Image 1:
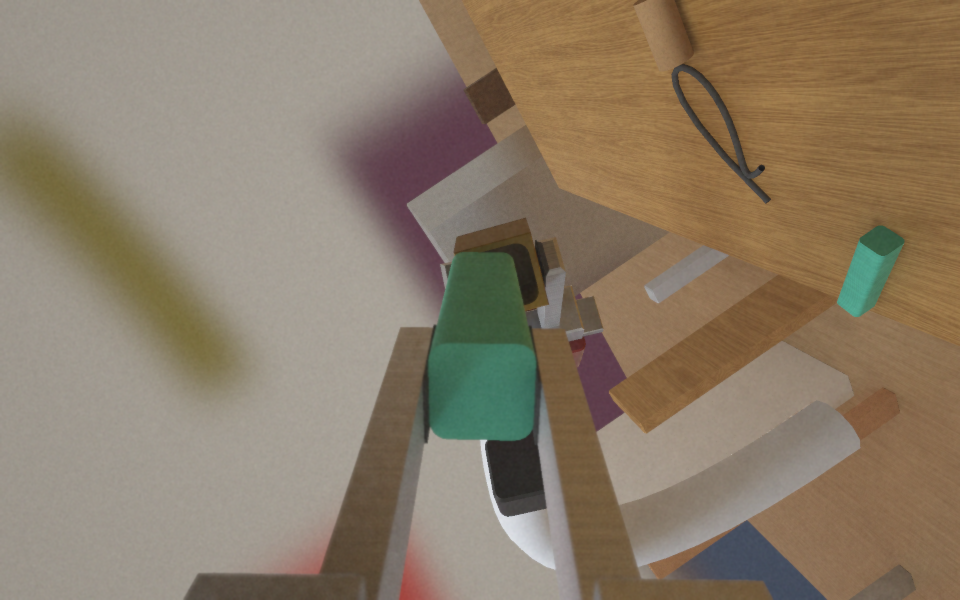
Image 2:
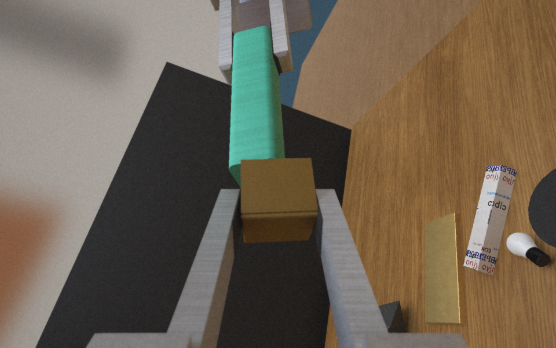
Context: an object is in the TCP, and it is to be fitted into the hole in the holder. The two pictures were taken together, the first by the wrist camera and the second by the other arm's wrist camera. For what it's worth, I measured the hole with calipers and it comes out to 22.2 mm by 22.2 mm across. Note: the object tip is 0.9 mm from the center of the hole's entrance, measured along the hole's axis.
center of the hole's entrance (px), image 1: (502, 279)
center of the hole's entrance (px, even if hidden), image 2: (274, 175)

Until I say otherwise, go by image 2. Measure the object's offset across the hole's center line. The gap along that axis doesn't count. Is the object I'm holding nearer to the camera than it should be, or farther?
It's farther than it should be.
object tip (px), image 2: (258, 175)
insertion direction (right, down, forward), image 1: [0.01, -0.34, 0.94]

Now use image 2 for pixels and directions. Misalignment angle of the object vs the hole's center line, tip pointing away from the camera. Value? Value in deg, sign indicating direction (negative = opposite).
-3.1

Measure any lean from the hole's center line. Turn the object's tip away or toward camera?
away
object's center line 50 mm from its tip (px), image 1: (482, 333)
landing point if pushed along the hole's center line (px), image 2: (258, 177)

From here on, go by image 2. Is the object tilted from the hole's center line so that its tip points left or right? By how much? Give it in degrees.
left, 0.8°

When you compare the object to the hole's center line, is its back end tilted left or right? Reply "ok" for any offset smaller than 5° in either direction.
ok
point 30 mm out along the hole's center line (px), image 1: (505, 311)
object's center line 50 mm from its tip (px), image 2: (256, 89)

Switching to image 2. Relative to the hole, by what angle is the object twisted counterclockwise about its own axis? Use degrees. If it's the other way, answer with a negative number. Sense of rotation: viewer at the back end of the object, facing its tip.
-16.3
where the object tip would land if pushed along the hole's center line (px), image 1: (482, 281)
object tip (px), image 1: (482, 282)

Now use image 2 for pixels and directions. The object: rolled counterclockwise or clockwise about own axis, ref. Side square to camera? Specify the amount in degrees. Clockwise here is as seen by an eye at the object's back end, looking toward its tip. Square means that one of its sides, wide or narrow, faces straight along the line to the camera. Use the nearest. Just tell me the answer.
clockwise, 15.7°
